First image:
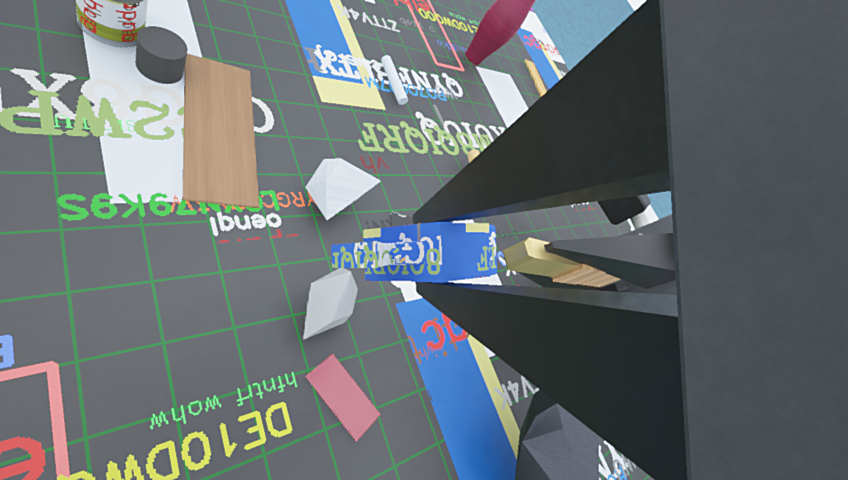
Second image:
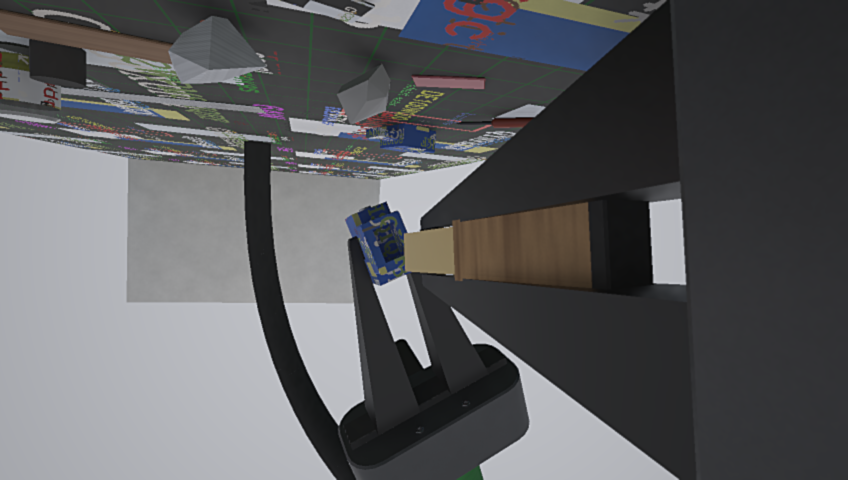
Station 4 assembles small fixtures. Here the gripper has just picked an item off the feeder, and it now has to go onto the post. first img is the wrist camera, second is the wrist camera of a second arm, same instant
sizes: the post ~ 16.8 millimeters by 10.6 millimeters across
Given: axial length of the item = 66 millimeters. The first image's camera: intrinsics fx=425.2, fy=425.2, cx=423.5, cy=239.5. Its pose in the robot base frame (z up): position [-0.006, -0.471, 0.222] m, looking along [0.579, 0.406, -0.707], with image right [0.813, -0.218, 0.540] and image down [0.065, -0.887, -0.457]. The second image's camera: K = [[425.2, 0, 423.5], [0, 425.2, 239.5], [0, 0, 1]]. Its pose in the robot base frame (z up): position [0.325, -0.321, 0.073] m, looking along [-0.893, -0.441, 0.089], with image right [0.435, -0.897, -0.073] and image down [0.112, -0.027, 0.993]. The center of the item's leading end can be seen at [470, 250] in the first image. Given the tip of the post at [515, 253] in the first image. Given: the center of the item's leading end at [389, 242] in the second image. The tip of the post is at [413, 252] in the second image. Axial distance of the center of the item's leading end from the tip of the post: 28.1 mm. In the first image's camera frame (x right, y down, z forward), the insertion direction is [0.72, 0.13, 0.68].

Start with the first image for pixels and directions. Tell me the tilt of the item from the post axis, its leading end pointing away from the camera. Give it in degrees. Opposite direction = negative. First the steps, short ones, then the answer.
Leading end at [470, 250]
50 mm back along its center line: [388, 254]
If it were straight, that would be at [383, 235]
The difference has a component of 6.7 px towards the camera
At about 1.67 px/mm, that's 6.7 / 1.67 = 4.0 mm
Its back end leans asin(4.0 / 50) = 5° that way, so its leading end points away from the camera
Final answer: 5
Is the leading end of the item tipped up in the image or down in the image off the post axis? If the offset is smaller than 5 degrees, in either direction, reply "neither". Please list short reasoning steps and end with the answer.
Leading end at [470, 250]
50 mm back along its center line: [388, 254]
If it were straight, that would be at [383, 235]
The difference has a component of 17.6 px down in the image
At about 2.7 px/mm, that's 17.6 / 2.7 = 6.5 mm
Its back end leans asin(6.5 / 50) = 7° that way, so its leading end points up in the image
Final answer: Up
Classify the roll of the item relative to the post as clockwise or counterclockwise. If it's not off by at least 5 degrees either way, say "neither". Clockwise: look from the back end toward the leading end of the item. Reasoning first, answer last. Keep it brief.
Across its leading end, its midline runs from [469, 226] to [471, 274]
Matched to the post, that would run from [462, 229] to [478, 273]
So it's rolled about 20° clockwise
Final answer: Clockwise
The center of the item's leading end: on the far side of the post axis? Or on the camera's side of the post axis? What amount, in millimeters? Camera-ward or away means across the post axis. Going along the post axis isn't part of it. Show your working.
The first image: leading end at [470, 250], post at [515, 253]
The second image: leading end at [389, 242], post at [413, 252]
Let g be the gap along the axis, d the offset away from the first image's camera, and s the offset downward in the first image
s ≈ 2.6 mm
In the first image it looks 19.9 mm out along the axis: 0.57 g + 0.82 d - 0.01 s = 19.9
In the second image it looks -5.4 mm across the axis (down is positive): -0.86 d - 0.51 s = -5.4
Solving: g = 28.1 mm, d = 4.7 mm
Final answer: 4.7 mm to the far side
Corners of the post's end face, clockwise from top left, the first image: [503, 252], [524, 242], [528, 255], [507, 264]
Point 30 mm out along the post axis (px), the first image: [476, 246]
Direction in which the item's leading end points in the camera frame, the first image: [0.68, -0.01, 0.73]
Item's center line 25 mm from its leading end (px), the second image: [379, 243]
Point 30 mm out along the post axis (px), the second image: [389, 253]
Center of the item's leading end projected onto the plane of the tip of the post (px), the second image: [412, 240]
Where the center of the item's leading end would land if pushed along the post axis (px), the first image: [506, 257]
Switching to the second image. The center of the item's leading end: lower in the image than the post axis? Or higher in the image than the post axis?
Higher
